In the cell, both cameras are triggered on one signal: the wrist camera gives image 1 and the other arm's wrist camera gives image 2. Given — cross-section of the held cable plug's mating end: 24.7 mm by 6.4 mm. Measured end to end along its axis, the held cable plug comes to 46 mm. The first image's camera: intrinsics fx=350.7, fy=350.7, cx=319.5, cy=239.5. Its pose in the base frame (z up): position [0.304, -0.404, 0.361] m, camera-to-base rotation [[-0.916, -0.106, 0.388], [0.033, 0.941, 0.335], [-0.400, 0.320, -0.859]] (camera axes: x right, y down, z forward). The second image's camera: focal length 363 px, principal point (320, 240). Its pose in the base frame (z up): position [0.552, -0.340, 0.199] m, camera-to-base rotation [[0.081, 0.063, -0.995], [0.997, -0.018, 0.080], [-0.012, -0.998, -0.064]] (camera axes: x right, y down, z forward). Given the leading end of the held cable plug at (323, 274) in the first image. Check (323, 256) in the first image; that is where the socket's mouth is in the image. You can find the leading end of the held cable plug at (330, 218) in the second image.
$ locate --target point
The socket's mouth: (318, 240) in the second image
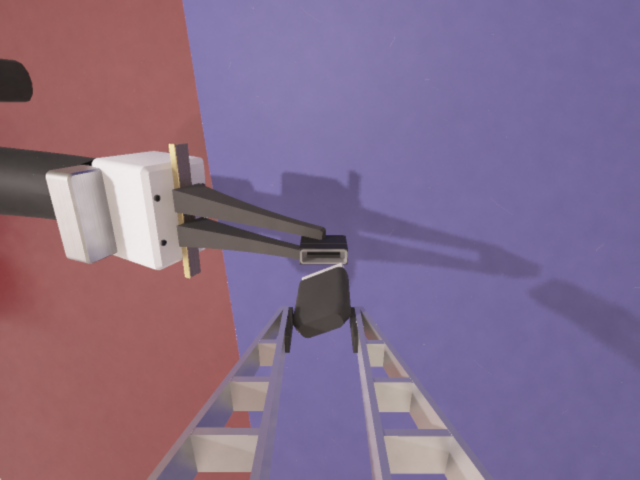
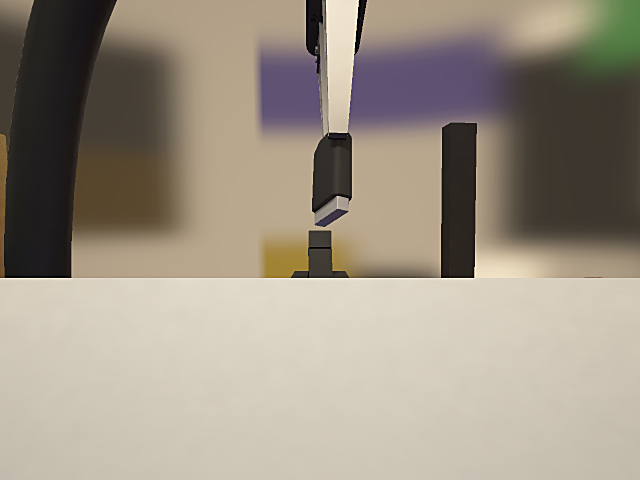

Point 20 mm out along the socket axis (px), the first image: (323, 272)
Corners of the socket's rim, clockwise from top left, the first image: (301, 251), (345, 251), (345, 262), (301, 262)
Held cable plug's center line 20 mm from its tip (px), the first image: (322, 294)
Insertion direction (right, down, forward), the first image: [0.01, -0.36, 0.93]
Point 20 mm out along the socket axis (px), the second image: (318, 202)
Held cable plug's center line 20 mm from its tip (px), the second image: (331, 181)
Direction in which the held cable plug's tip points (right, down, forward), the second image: [-0.03, 0.95, -0.31]
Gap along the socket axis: 11.4 mm
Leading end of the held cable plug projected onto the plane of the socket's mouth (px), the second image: (331, 241)
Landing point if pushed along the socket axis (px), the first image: (323, 266)
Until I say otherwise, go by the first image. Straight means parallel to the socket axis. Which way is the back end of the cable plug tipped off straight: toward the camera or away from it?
The back end is tipped away from the camera.
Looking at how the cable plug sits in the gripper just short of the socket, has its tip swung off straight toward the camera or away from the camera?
Its tip has swung 3° toward the camera.
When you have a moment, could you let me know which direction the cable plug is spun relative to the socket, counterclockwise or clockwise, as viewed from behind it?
Counterclockwise
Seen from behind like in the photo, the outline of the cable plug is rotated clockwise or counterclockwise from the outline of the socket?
counterclockwise
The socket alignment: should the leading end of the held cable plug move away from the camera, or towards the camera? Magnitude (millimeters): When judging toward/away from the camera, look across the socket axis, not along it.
5.9 mm towards
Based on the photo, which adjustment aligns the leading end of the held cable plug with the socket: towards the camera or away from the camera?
Towards
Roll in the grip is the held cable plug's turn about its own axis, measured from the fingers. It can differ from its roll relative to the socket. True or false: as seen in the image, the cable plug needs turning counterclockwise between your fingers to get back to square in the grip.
False
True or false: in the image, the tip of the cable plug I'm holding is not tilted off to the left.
True
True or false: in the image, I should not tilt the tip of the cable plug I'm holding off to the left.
False
